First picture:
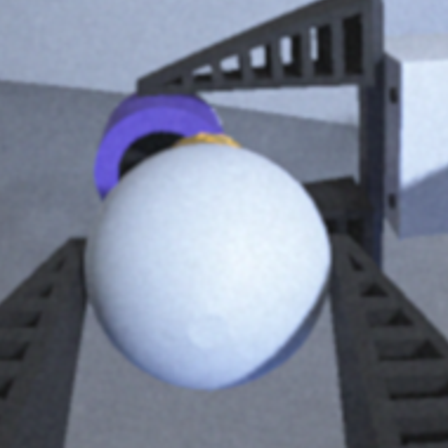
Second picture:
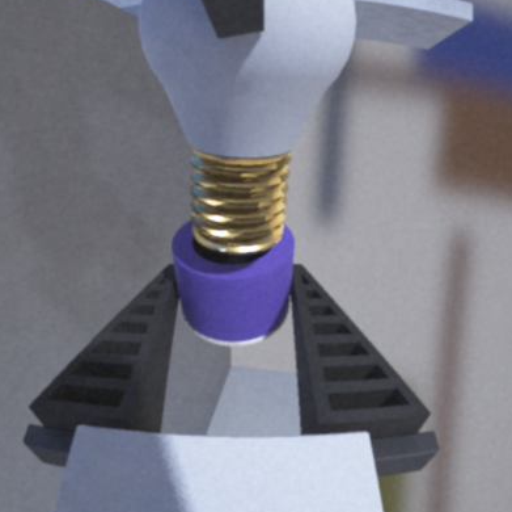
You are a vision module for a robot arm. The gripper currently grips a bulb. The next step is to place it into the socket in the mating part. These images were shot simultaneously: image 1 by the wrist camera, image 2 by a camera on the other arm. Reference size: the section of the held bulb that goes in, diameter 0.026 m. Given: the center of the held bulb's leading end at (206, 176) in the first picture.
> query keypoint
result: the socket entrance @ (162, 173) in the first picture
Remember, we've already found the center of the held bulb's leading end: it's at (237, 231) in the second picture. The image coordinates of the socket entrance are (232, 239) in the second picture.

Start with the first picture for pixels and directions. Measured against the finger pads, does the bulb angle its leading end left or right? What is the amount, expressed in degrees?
left, 2 degrees
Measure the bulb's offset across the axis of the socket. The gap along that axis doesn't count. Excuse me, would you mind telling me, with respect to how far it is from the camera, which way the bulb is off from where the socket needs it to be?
Too near the camera
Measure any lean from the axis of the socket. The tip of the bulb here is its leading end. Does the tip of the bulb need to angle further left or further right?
Further left
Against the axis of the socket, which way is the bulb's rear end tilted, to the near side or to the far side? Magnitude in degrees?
near side, 3 degrees
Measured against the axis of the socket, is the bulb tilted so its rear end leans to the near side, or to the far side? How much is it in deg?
near side, 3 degrees
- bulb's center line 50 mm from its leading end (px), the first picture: (207, 254)
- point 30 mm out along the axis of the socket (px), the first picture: (162, 217)
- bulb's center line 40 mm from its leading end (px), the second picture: (243, 85)
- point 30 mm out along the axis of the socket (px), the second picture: (230, 151)
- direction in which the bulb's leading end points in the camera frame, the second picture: [-0.05, 0.81, 0.59]
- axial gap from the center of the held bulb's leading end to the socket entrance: 11.1 mm
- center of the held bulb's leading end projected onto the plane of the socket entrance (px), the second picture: (238, 262)
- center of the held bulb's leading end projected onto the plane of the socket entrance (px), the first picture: (204, 162)
